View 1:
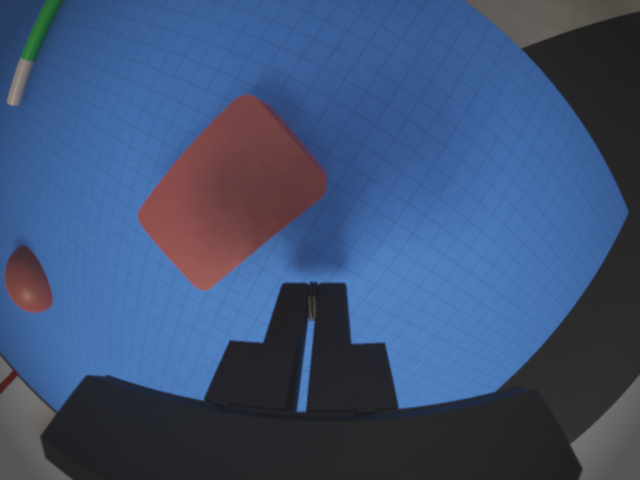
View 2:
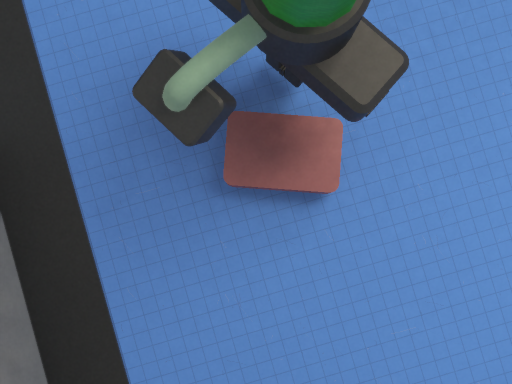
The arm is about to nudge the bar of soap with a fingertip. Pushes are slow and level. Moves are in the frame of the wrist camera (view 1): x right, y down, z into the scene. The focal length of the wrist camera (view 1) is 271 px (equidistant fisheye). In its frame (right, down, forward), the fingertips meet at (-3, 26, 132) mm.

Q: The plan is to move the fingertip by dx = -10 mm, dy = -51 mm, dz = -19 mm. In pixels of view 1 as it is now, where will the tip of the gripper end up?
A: (291, 181)

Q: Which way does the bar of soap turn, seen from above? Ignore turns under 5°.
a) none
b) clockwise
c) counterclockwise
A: c

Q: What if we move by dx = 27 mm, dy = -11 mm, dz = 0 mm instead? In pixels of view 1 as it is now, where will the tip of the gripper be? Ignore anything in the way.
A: (368, 270)
